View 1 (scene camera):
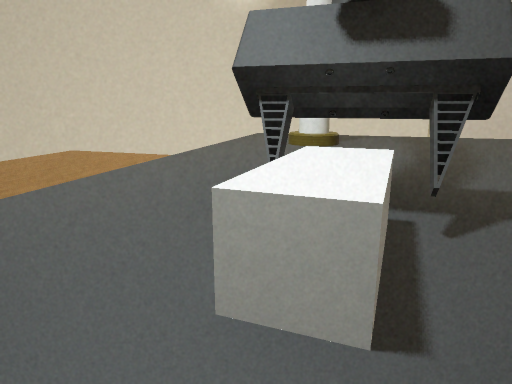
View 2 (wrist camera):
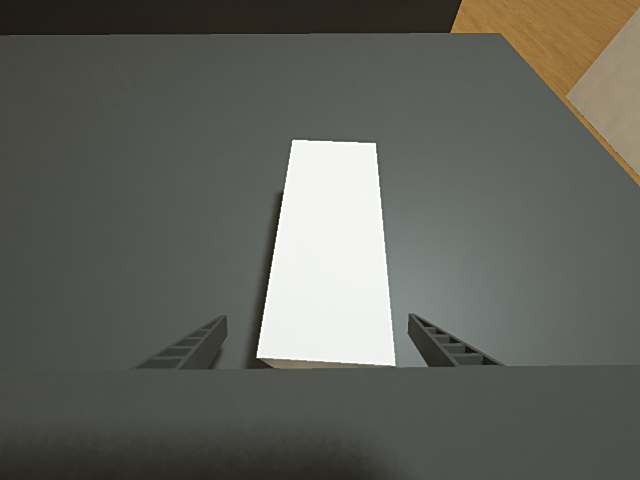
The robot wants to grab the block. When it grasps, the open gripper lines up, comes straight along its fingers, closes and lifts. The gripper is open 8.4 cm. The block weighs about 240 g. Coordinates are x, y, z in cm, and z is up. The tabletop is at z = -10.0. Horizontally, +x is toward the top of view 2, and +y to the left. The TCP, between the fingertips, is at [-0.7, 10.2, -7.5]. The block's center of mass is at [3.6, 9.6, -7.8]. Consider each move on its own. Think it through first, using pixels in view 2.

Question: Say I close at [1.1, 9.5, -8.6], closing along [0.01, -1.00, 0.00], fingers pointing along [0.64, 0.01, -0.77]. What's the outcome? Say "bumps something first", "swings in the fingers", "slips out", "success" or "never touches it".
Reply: Open fingertips: [251, 295] and [408, 294]
Their height above the table: 1.4 cm
Way in: clear.
The fingers overlap it by 4.4 cm from their tips.
Width at the pads: 5.1 cm
Once gripped, the pads press on it head-on.
Weight: about 240 g
Center of mass: [329, 246]
The pads can hold that.
Answer: success

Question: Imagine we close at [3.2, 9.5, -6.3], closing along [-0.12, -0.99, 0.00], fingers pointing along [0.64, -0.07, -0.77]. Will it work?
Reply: Open fingertips: [249, 229] and [416, 246]
Their height above the table: 3.7 cm
Way in: clear.
The fingers overlap it by 1.3 cm from their tips.
Width at the pads: 5.0 cm
Once gripped, the pads press on it head-on.
Weight: about 240 g
Center of mass: [329, 246]
The pads can hold that.
Answer: Yes
